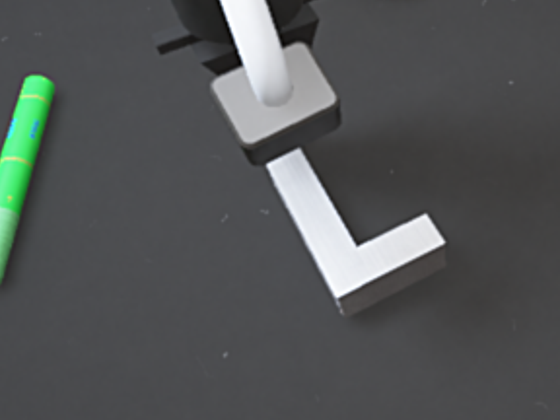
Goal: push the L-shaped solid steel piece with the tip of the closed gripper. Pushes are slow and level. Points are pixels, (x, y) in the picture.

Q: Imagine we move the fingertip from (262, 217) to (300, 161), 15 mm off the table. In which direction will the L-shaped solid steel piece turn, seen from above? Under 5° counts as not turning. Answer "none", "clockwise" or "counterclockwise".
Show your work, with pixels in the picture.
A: In the picture, it goes mostly up.
The center of mass is at (343, 235).
The push's line passes left of the center of mass.
Pushing up, left of the center of mass, turns it clockwise.
Answer: clockwise
